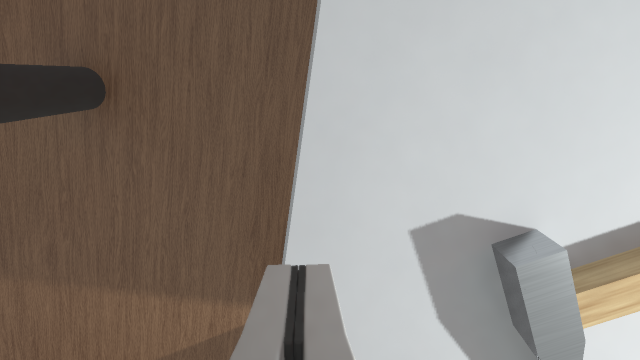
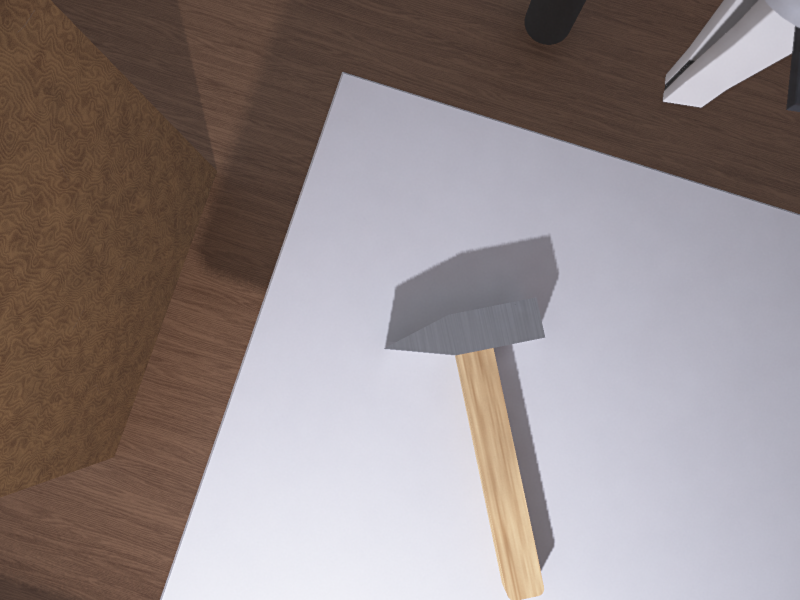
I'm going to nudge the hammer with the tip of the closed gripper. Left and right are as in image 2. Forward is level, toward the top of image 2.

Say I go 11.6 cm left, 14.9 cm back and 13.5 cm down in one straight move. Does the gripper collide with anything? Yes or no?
Yes
